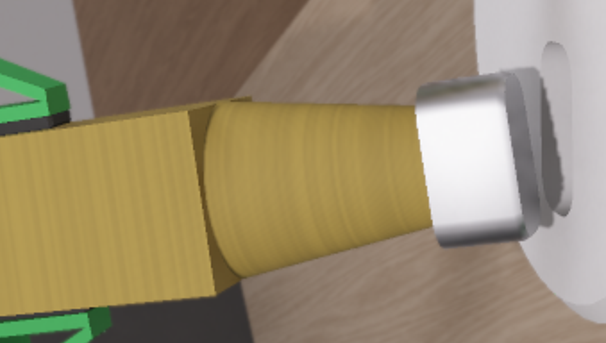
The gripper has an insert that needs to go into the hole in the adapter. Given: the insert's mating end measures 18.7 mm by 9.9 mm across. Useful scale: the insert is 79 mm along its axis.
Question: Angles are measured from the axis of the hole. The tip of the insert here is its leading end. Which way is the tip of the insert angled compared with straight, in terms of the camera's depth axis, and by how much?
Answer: Toward the camera, 30°
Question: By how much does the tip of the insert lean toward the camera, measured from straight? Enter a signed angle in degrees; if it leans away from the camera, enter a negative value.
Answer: 30°
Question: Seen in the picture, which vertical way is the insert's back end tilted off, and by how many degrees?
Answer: Down, 3°
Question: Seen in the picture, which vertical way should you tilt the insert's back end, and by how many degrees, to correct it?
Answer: Up, 3°
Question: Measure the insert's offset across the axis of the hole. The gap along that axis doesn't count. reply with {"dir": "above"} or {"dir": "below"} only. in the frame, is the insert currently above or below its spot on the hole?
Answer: {"dir": "below"}
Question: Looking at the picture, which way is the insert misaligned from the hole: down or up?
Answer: Down
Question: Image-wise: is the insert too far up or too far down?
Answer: Too far down
